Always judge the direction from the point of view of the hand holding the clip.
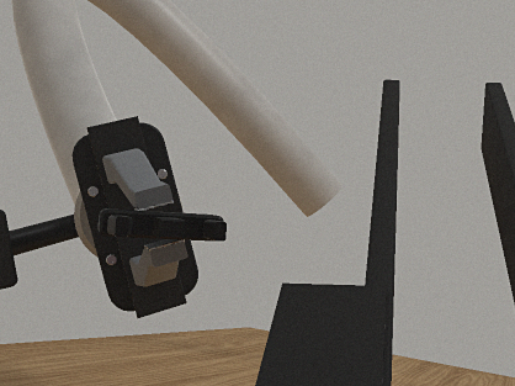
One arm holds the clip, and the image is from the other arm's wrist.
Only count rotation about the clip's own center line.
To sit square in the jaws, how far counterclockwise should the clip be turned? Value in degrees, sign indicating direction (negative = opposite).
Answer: -19
